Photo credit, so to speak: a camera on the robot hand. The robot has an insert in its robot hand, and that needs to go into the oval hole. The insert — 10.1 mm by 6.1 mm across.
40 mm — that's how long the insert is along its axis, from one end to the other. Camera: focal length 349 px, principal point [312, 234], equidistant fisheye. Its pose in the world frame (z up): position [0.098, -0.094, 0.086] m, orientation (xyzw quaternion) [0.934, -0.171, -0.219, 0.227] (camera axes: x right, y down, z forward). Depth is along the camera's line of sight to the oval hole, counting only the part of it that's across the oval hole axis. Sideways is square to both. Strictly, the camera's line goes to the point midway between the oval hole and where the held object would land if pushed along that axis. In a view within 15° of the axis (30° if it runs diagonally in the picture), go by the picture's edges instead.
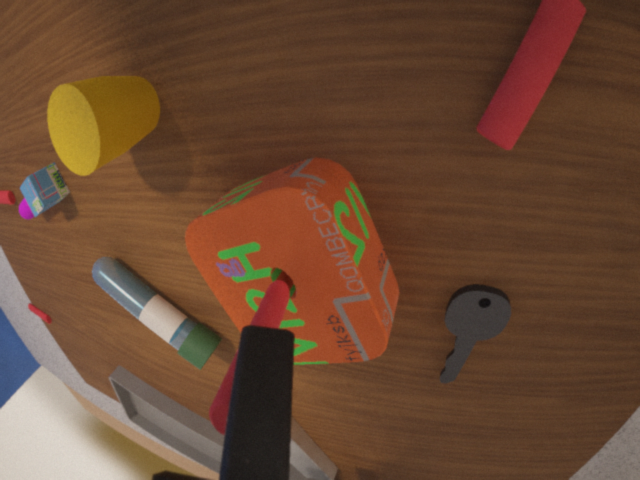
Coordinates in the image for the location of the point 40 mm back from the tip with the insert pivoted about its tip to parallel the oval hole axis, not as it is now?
[192, 427]
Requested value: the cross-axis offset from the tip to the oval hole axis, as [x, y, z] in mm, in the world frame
[-1.5, -0.4, 0.0]
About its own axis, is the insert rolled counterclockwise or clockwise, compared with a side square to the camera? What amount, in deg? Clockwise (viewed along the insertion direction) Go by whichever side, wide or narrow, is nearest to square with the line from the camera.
Counterclockwise, 9°
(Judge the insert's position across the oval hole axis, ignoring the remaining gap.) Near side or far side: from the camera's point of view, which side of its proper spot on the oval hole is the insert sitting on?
Near side
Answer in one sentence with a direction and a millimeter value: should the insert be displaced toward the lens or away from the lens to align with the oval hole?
It should be displaced 1.4 mm away from the lens.
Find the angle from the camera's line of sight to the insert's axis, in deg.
34°
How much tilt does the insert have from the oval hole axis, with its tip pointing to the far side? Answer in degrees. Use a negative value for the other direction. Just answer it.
15
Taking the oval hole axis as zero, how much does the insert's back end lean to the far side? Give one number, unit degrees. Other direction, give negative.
-15
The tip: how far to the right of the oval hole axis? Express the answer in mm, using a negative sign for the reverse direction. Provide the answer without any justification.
0.6
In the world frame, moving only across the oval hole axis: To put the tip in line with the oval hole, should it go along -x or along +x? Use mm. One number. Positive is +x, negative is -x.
-1.5
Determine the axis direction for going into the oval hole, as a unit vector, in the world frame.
[0.00, 0.00, -1.00]
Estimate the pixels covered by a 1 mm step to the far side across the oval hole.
2.6
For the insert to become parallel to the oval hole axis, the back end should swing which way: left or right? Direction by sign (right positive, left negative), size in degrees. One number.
-5
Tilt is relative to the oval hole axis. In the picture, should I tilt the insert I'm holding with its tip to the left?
No
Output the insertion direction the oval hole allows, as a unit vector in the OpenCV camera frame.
[0.33, -0.50, 0.80]
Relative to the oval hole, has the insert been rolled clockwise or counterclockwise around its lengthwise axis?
Clockwise
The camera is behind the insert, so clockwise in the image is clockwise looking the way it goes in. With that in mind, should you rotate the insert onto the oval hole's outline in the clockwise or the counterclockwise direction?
Rotate it in the counterclockwise direction.
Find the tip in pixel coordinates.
[277, 295]
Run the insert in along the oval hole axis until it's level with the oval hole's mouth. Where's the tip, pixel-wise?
[286, 281]
